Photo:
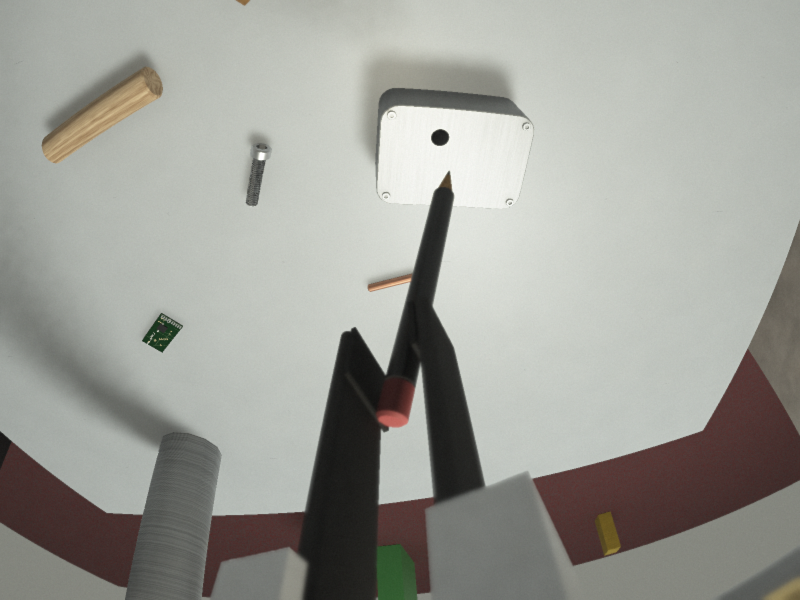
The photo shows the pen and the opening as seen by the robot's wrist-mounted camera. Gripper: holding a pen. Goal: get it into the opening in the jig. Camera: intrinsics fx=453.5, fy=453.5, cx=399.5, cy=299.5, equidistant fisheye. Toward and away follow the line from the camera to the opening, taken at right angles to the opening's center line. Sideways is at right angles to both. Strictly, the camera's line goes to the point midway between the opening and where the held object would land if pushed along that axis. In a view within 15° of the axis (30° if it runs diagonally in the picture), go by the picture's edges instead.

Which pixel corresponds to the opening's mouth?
(440, 137)
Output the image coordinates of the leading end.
(449, 171)
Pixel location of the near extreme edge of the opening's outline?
(437, 129)
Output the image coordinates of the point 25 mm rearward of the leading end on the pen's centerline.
(441, 205)
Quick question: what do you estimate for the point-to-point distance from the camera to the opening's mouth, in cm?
23.6 cm
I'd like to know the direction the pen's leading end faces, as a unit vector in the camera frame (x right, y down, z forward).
[0.20, -0.74, 0.64]
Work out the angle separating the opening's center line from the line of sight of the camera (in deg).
23
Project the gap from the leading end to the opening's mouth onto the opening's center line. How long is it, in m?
0.0411 m
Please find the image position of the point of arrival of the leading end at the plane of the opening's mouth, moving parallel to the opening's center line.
(436, 137)
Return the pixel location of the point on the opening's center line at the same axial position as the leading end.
(453, 171)
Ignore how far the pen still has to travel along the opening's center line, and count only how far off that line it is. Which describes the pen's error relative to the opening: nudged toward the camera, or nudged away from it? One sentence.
It's nudged toward the camera.
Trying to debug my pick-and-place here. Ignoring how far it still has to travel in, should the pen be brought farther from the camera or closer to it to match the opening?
Farther
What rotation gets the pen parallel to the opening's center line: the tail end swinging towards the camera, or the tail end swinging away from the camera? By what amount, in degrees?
1° towards
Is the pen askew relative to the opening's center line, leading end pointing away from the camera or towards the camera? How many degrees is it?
1° towards
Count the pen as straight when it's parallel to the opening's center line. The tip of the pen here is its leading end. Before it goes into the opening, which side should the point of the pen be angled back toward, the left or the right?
It should be angled back toward the left.
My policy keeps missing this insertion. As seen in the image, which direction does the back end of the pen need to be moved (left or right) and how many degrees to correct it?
Right, 17 degrees
